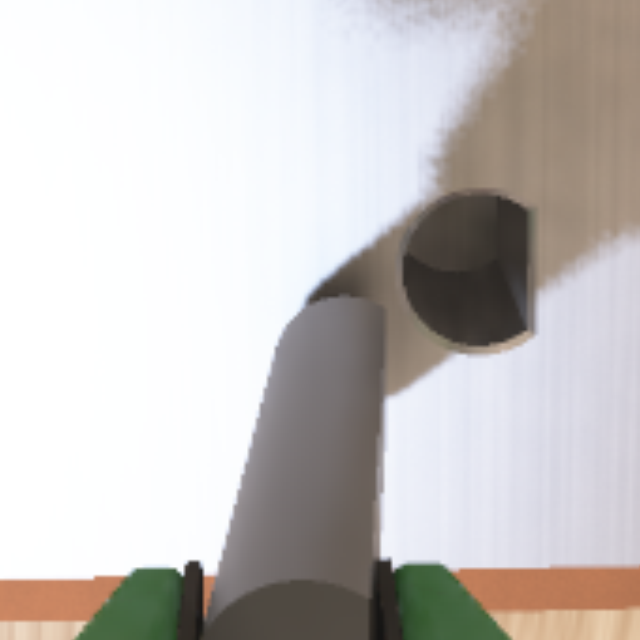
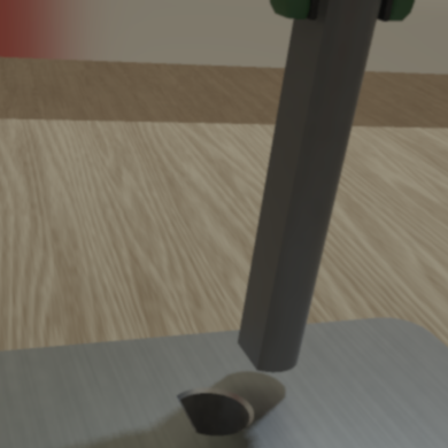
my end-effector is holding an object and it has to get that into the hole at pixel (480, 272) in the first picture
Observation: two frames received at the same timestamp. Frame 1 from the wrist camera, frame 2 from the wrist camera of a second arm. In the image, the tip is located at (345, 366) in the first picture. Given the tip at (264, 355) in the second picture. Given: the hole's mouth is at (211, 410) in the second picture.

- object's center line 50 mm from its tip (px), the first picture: (328, 495)
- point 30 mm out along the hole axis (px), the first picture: (501, 327)
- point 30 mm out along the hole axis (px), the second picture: (223, 303)
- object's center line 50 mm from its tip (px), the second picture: (303, 161)
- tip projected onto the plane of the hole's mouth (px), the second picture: (260, 383)
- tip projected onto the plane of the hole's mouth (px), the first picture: (344, 348)
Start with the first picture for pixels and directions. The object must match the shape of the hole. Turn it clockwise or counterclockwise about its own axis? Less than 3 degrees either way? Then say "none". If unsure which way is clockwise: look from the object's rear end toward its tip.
none
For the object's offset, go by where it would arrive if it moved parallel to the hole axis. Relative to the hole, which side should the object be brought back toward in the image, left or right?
Right
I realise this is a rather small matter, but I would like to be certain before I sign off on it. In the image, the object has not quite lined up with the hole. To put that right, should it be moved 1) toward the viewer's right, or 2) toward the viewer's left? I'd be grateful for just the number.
1
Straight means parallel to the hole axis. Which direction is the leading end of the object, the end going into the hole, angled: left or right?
right
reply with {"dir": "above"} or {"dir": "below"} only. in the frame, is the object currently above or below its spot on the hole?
{"dir": "below"}
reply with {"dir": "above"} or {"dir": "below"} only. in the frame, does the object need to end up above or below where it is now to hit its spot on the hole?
{"dir": "above"}
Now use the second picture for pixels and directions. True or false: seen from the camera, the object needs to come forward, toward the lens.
True
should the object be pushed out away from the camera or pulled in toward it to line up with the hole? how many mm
pulled in toward the camera, 16.1 mm
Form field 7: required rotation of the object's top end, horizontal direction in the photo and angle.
Left, 2°
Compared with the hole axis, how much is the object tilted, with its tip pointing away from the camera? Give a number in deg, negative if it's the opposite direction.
-1
